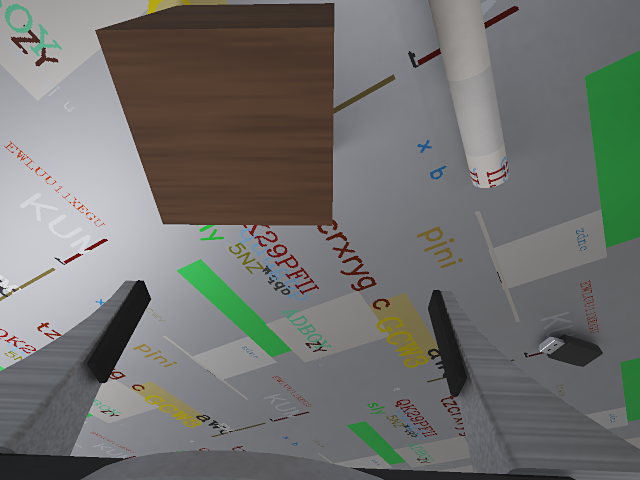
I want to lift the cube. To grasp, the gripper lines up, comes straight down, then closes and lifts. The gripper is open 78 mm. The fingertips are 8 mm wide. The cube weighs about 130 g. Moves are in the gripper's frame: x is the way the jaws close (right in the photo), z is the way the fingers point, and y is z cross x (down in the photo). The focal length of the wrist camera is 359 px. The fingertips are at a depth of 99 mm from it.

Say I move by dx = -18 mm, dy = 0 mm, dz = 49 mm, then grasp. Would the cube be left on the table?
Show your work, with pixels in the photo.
Open fingertips: [154, 194] and [356, 200]
Their height above the table: 43 mm
Way in: clear.
The fingers overlap it by 17 mm from their tips.
Width at the pads: 59 mm
Once gripped, the pads press on it head-on.
Weight: about 130 g
Center of mass: [251, 110], 29 mm horizontally from the middle of where it's gripped
The pads can hold that.
Answer: No

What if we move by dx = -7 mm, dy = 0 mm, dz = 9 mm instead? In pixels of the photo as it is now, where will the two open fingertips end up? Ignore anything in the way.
[135, 266] and [398, 275]

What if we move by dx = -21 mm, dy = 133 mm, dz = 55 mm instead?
[209, 373] and [334, 378]

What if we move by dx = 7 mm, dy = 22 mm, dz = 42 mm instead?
[222, 252] and [414, 258]

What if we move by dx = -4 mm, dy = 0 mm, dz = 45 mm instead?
[186, 202] and [394, 208]
